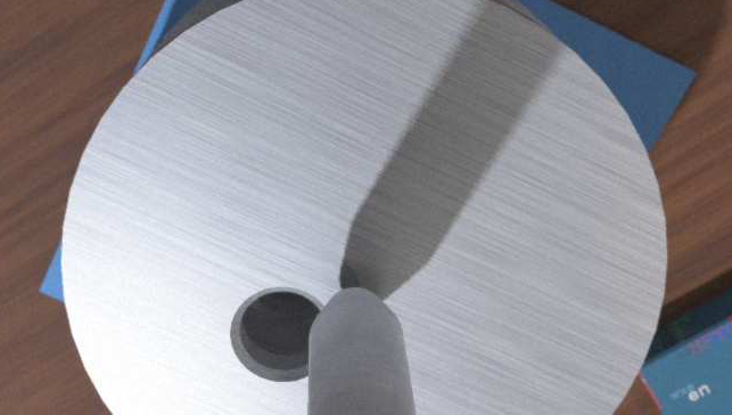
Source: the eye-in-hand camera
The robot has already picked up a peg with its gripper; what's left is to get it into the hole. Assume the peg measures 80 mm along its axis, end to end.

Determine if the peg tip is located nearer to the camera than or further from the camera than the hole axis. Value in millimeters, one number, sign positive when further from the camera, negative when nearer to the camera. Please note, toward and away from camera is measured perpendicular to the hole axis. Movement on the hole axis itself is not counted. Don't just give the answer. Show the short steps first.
Leading end at (354, 314), hole at (282, 335)
Gap along the axis ≈ 4.6 mm
Pushed straight in, it lands at (354, 301)
Its miss has a component of 35.4 px nearer to the camera
Scale that way ≈ 5.83 px/mm
Offset = 35.4 / 5.83 = 6.1 mm
Final answer: -6.1
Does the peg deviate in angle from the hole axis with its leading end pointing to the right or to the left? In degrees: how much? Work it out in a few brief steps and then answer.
Leading end at (354, 314)
20 mm back along its center line: (359, 381)
If it were straight, that would be at (358, 381)
The difference has a component of 1.1 px to the right
At about 7.53 px/mm, that's 1.1 / 7.53 = 0.1 mm
Its back end leans asin(0.1 / 20) = 0° that way
Final answer: 0°
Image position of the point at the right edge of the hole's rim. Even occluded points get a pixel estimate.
(326, 336)
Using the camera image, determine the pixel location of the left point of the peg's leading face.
(325, 313)
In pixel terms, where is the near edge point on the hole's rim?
(283, 294)
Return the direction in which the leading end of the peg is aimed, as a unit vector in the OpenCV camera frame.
[0.00, -0.29, 0.96]
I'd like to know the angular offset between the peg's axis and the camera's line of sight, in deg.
26°
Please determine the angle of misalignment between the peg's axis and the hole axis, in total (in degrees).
0°
